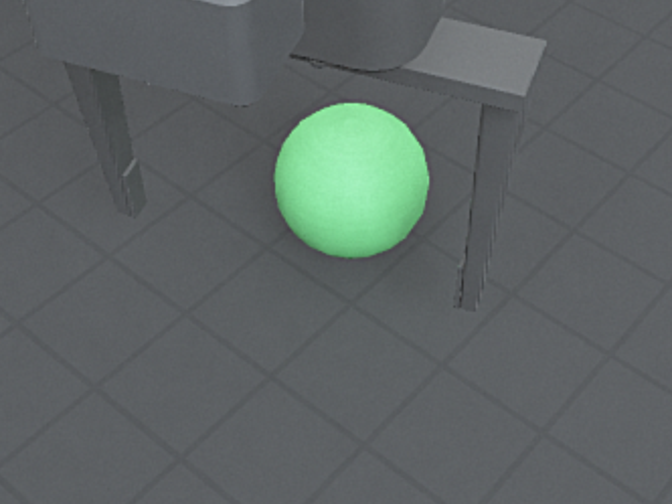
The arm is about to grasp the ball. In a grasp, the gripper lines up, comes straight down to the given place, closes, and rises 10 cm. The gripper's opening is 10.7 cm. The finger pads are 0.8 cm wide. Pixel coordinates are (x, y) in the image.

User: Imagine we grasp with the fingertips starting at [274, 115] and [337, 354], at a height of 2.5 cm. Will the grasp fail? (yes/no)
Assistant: yes
